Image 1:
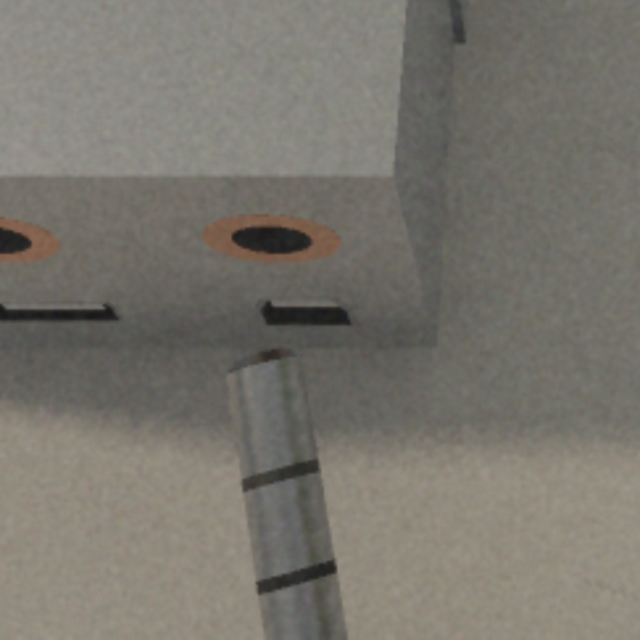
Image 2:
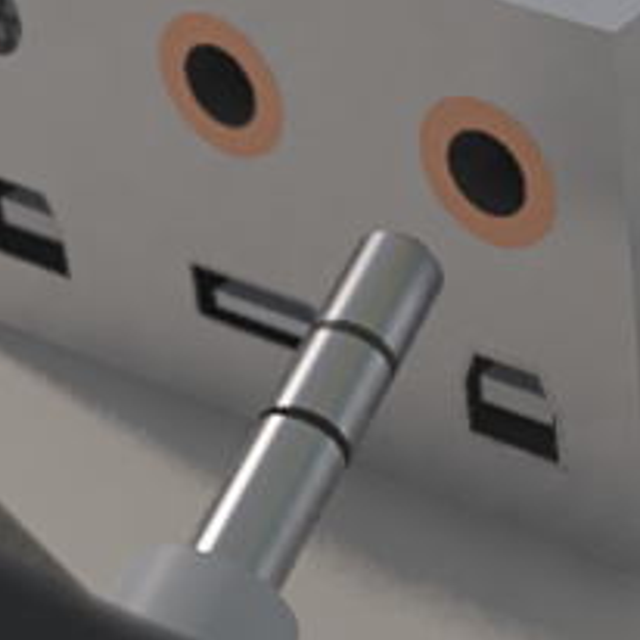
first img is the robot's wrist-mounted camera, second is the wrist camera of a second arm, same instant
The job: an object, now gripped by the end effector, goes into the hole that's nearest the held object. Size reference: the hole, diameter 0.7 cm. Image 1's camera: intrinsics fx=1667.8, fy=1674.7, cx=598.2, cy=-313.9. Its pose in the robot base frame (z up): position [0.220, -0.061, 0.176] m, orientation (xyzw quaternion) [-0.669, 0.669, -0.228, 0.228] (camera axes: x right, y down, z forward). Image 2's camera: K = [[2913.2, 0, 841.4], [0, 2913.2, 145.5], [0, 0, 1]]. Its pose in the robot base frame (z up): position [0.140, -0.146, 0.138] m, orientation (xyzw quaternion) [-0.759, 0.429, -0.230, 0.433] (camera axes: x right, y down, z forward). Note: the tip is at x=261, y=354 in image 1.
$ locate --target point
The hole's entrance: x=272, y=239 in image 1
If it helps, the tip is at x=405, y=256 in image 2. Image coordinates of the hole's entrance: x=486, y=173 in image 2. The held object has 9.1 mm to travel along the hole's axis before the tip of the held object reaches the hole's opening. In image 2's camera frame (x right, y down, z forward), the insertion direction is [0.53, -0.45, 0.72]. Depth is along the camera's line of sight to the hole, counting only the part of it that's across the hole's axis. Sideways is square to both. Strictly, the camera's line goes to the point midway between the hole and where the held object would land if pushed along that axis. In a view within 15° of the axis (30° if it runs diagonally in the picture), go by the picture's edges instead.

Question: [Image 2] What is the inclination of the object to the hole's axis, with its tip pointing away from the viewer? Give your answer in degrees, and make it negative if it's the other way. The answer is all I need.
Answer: 2
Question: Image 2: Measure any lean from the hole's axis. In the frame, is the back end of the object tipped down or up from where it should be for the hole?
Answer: down
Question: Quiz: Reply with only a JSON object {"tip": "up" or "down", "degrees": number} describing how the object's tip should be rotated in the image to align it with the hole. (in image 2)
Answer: {"tip": "down", "degrees": 19}
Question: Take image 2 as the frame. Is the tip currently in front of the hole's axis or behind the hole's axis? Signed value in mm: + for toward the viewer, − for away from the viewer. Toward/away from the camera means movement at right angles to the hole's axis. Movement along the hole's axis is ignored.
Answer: -1
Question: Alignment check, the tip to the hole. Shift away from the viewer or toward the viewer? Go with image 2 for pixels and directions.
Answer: Toward
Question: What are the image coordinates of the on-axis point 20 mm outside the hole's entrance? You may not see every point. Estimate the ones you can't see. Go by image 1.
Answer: x=241, y=490
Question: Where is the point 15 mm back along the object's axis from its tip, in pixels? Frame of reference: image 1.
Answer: x=292, y=549
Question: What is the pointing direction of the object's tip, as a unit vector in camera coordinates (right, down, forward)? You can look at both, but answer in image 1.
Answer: [-0.25, -0.88, 0.41]
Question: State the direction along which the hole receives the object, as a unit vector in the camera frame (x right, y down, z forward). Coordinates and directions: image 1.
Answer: [0.00, -0.79, 0.61]
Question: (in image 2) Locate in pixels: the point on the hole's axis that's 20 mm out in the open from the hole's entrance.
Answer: x=295, y=316
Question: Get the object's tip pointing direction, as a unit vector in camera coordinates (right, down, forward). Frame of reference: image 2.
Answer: [0.28, -0.67, 0.68]
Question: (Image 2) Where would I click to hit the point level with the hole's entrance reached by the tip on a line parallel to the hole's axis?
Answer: x=488, y=193
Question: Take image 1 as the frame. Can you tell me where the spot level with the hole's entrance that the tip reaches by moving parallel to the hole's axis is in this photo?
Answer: x=274, y=246
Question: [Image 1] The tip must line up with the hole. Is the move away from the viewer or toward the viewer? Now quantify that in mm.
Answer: Toward, 2 mm
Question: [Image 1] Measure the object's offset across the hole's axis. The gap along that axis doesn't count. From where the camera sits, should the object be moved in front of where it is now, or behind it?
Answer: in front
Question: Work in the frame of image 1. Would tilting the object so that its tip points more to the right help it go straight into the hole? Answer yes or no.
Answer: yes
